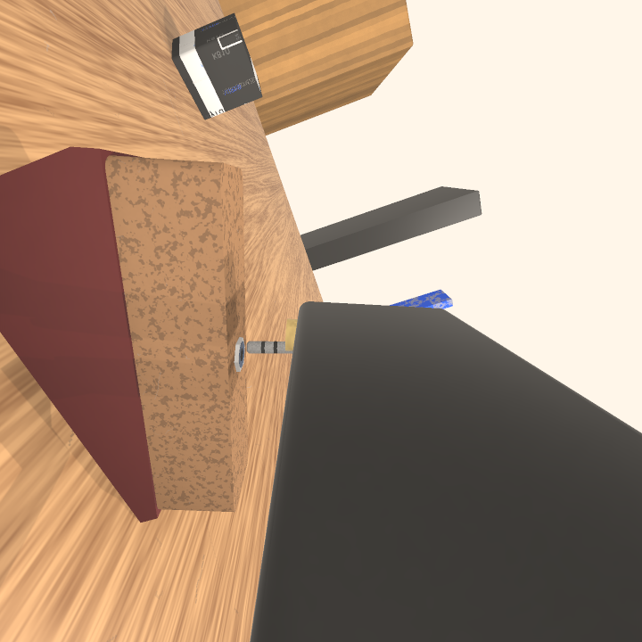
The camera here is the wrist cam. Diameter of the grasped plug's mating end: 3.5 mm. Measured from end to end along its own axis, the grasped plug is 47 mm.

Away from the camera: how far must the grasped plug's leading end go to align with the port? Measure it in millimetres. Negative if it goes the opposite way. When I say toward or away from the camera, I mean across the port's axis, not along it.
+1.3
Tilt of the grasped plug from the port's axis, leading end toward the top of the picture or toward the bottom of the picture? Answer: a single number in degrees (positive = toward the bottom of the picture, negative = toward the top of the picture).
+2
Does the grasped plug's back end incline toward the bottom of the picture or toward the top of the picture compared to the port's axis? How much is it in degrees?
Up, 2°
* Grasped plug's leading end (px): (247, 347)
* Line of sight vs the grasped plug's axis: 79°
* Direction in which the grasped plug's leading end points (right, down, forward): [-1.00, -0.01, -0.01]
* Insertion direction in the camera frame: [-1.00, -0.05, -0.03]
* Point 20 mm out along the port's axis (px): (311, 357)
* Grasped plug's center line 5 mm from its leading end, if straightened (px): (264, 348)
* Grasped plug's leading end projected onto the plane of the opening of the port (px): (241, 346)
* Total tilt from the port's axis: 3°
